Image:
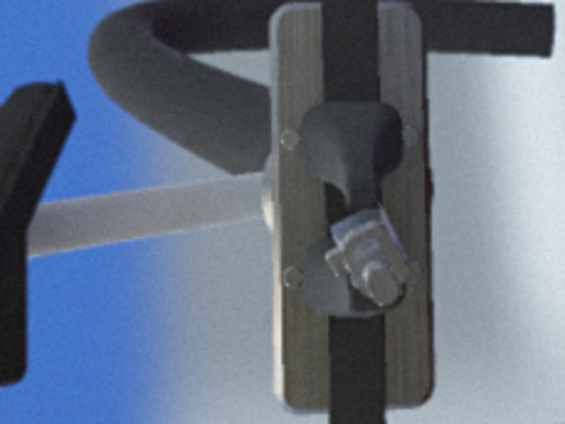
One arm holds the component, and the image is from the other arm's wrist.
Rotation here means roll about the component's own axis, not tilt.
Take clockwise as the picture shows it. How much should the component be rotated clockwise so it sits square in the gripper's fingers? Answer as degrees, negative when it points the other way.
26
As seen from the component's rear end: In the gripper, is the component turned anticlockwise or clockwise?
clockwise
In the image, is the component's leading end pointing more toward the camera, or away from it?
toward
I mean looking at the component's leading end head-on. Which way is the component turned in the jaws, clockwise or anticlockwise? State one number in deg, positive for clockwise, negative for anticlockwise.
-26
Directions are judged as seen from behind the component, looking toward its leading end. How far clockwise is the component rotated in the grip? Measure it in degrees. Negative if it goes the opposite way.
26
